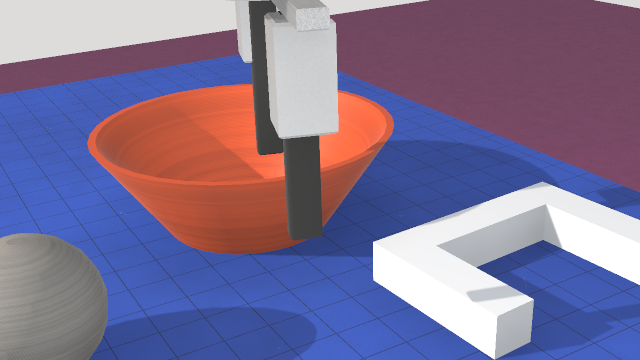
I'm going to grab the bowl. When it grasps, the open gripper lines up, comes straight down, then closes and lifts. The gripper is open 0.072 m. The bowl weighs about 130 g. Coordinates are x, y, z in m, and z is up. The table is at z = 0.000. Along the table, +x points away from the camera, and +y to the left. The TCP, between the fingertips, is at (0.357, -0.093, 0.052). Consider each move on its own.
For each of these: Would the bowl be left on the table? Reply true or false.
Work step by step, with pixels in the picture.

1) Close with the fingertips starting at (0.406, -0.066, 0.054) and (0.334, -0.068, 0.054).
Open fingertips: (227, 139) and (211, 210)
Their height above the table: 0.054 m
Way in: clear.
Between the pads: nothing. They close 0.006 m short of it.
Answer: true

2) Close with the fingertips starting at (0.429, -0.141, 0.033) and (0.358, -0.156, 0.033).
Open fingertips: (397, 161) and (451, 228)
Their height above the table: 0.033 m
Way in: a finger hits the bowl at (384, 128).
Answer: true
